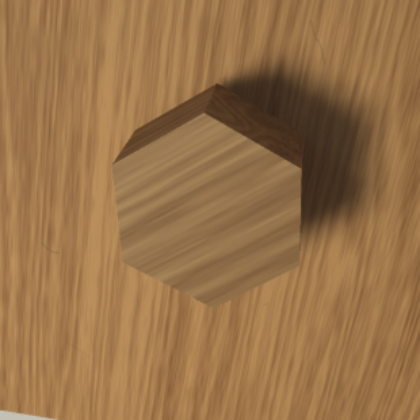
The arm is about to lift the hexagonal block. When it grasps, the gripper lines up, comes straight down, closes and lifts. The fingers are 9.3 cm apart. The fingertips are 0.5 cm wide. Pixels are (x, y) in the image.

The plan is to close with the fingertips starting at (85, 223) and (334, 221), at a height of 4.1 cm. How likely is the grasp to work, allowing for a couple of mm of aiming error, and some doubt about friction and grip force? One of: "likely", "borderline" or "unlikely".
borderline
